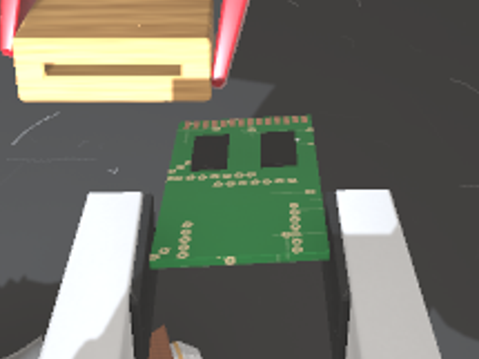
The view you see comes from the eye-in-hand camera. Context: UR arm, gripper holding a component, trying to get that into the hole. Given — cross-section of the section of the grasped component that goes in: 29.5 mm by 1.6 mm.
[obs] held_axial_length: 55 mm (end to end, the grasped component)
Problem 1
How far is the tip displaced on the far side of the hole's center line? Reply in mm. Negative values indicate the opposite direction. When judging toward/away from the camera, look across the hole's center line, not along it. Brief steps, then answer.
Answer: Tip at [245, 121], hole at [113, 70]
Gap along the axis ≈ 6.4 mm
Pushed straight in, it lands at [245, 106]
Its miss has a component of 17.7 px farther from the camera
Scale that way ≈ 3.81 px/mm
Offset = 17.7 / 3.81 = 4.6 mm
Answer: 4.6
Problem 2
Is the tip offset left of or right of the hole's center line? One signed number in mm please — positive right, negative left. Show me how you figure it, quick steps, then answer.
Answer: Tip at [245, 121], hole at [113, 70]
Gap along the axis ≈ 6.4 mm
Pushed straight in, it lands at [245, 106]
Its miss has a component of 136.0 px right
Scale that way ≈ 4.38 px/mm
Offset = 136.0 / 4.38 = 31.1 mm
Answer: 31.1
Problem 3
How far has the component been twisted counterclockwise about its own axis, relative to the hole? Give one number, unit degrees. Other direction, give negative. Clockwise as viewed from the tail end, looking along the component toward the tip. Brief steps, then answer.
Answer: Across its tip, its midline runs from [179, 125] to [310, 118]
Matched to the hole, that would run from [179, 121] to [310, 121]
So it's rolled about 4° counterclockwise
Answer: 4
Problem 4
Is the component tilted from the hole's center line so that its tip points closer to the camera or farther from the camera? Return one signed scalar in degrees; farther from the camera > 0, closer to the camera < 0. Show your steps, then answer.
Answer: If it were straight, the component would be seen about 32° from end-on
It's seen about 24° from end-on
Its tail end leans 32 - 24 = 8° closer to the camera, so its tip points farther from the camera
Answer: 8
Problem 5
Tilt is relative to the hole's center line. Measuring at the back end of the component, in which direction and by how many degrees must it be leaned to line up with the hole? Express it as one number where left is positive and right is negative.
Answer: -2°
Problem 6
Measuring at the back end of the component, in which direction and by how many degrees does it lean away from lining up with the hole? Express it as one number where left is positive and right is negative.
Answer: +2°
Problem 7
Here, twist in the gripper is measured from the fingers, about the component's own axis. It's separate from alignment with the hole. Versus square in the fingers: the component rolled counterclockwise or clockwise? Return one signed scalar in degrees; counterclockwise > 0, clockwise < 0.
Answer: 3
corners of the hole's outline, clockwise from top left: [43, 64], [181, 64], [181, 76], [44, 76]
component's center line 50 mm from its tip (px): [240, 244]
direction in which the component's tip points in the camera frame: [-0.01, -0.29, 0.96]
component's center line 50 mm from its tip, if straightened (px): [244, 275]
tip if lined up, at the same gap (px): [108, 84]
